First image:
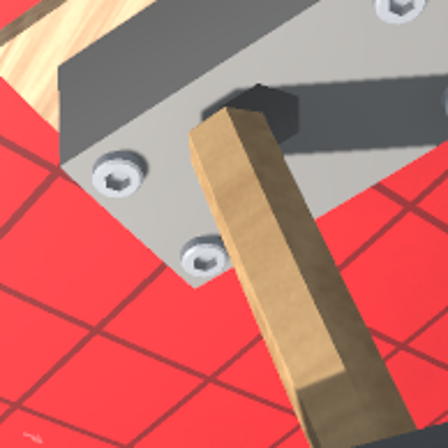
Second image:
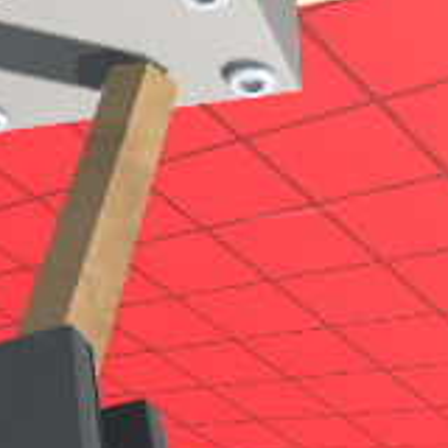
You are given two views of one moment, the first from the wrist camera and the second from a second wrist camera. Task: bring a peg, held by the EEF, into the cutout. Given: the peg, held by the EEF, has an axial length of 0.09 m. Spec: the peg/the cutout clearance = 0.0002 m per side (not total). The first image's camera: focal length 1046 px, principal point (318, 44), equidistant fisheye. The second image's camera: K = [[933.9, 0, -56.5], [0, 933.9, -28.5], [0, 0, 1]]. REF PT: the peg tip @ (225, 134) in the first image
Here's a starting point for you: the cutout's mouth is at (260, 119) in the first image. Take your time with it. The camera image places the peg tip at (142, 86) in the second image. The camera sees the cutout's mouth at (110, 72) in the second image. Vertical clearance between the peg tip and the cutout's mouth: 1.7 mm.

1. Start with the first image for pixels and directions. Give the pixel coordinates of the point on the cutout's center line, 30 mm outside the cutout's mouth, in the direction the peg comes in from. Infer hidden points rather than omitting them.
(305, 285)
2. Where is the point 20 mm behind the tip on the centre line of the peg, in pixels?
(277, 252)
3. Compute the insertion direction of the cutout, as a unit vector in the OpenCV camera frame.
[-0.21, -0.55, 0.81]
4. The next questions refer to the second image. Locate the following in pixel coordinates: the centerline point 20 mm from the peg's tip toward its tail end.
(110, 186)
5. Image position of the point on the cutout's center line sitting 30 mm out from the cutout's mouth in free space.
(89, 255)
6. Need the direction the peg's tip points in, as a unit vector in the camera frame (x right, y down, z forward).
[0.37, -0.59, 0.72]
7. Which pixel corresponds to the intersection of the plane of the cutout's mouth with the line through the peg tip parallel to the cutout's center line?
(143, 77)
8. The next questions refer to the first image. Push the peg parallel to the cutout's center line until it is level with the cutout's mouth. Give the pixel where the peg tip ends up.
(223, 126)
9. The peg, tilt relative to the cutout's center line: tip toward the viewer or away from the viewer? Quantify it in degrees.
10° toward
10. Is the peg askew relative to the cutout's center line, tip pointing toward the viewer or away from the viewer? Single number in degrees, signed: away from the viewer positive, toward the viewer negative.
-10
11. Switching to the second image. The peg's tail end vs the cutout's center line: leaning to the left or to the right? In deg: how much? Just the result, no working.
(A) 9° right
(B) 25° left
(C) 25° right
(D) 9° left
D
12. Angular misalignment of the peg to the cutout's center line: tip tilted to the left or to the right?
Right
